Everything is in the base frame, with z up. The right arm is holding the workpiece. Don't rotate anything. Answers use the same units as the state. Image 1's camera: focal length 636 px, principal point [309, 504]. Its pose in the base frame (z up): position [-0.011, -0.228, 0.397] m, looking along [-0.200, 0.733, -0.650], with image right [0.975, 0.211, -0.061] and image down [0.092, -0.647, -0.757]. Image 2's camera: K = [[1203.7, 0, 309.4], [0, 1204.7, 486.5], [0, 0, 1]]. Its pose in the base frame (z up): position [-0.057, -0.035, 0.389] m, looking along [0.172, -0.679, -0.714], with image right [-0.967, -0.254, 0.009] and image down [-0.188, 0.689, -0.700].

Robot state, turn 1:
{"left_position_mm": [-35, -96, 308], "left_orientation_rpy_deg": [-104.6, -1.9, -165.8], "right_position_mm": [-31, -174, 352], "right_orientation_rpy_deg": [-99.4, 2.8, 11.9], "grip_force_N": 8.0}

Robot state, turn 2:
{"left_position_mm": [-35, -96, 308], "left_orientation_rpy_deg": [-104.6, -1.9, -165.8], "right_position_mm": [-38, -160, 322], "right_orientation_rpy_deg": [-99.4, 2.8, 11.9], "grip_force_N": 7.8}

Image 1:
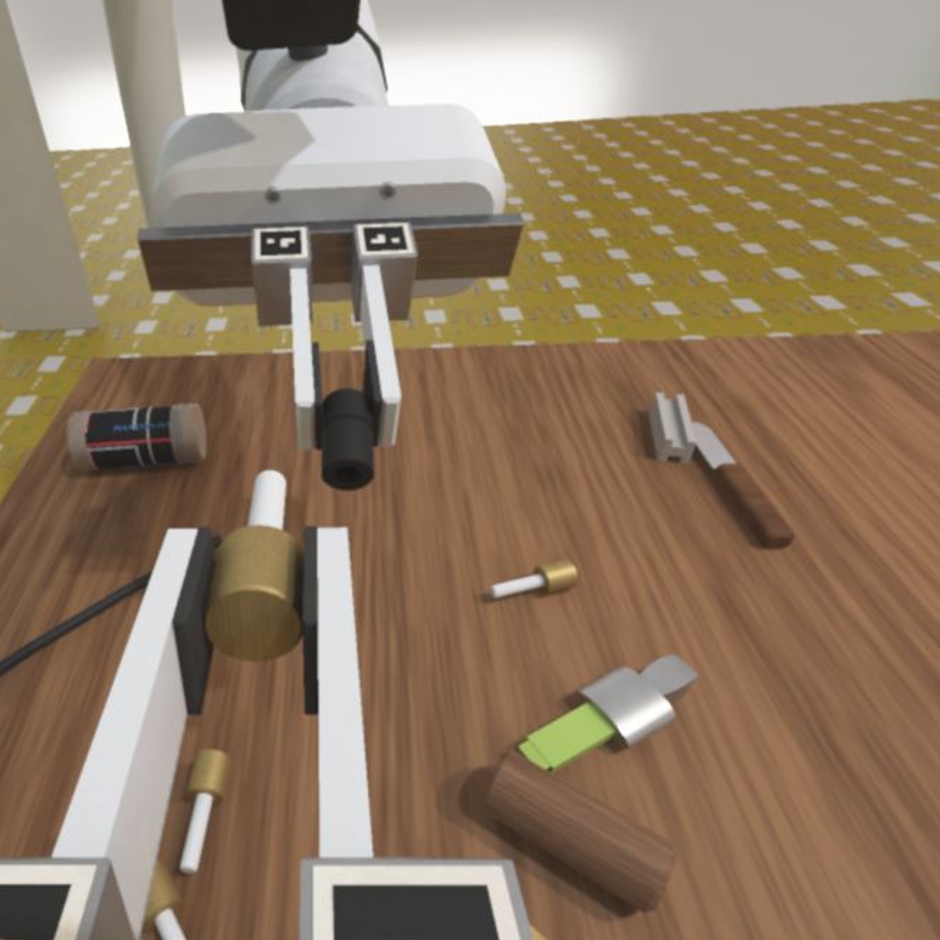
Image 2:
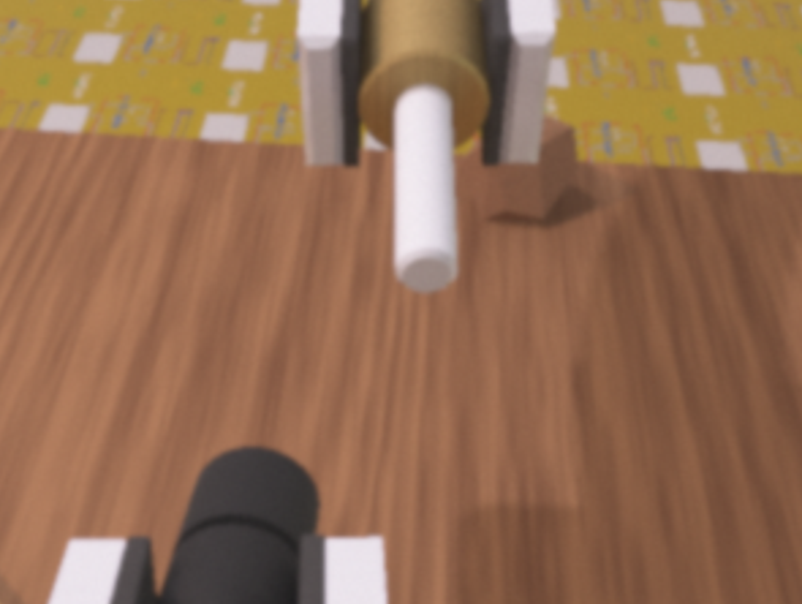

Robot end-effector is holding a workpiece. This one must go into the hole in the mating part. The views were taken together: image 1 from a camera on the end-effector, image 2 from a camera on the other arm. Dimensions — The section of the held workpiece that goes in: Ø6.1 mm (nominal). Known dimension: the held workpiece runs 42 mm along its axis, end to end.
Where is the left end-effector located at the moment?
[-35, -96, 308]

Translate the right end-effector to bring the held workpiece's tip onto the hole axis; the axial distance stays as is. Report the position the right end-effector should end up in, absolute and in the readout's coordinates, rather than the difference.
[-24, -153, 304]
